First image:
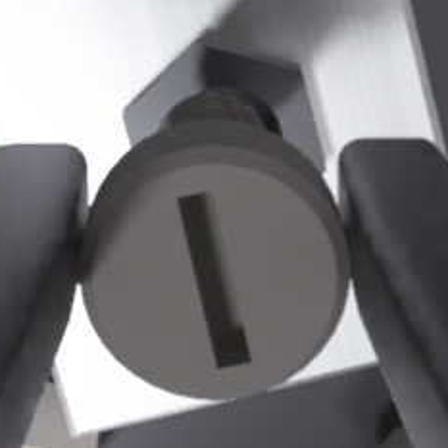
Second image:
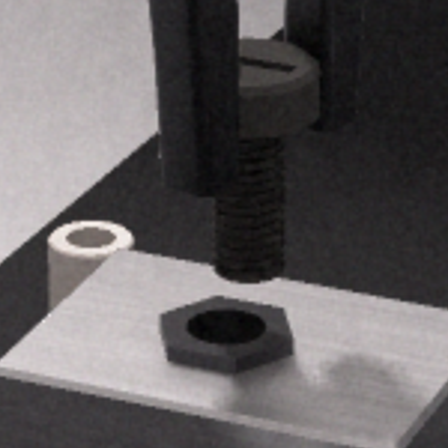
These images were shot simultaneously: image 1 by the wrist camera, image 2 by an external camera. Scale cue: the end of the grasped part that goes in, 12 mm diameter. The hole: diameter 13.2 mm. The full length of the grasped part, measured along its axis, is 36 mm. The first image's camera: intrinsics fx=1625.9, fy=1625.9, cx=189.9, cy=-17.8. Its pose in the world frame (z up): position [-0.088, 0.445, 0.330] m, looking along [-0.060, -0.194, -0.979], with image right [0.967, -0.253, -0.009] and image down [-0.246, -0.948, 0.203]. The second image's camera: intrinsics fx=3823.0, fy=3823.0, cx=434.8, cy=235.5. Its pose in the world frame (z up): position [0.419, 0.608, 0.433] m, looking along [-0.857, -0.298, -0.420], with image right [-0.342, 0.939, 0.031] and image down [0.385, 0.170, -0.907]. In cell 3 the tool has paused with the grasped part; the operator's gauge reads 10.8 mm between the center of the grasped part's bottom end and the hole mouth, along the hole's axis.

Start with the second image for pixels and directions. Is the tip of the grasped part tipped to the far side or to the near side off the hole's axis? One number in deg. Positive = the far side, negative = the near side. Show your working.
If it were straight, the grasped part would be seen about 65° from end-on
It's seen about 65° from end-on
Its tail end leans 65 - 65 = 0°
Answer: 0

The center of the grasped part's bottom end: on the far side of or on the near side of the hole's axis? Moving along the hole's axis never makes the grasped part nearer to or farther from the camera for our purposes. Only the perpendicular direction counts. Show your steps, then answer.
The second image: tip at [248, 269], hole at [226, 326]
The first image: tip at [211, 144], hole at [224, 143]
Let g be the gap along the axis, d the offset away from the second image's camera, and s the offset to the right in the second image
s ≈ 3.6 mm
In the second image it looks 9.3 mm out along the axis: 0.9 g + 0.44 d = 9.3
In the first image it looks -1.4 mm across the axis (right is positive): -0.82 d - 0.57 s = -1.4
Solving: g = 10.7 mm, d = -0.8 mm
Answer: near side

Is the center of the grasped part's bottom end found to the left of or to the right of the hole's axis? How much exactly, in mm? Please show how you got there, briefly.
Tip at [248, 269], hole at [226, 326]
Gap along the axis ≈ 10.8 mm
Pushed straight in, it lands at [248, 329]
Its miss has a component of 21.7 px right
Scale that way ≈ 6.12 px/mm
Offset = 21.7 / 6.12 = 3.5 mm
Answer: right, 3.5 mm
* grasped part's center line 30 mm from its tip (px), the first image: [213, 252]
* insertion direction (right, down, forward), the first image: [0.01, -0.20, 0.98]
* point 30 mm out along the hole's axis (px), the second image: [227, 158]
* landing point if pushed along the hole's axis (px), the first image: [210, 115]
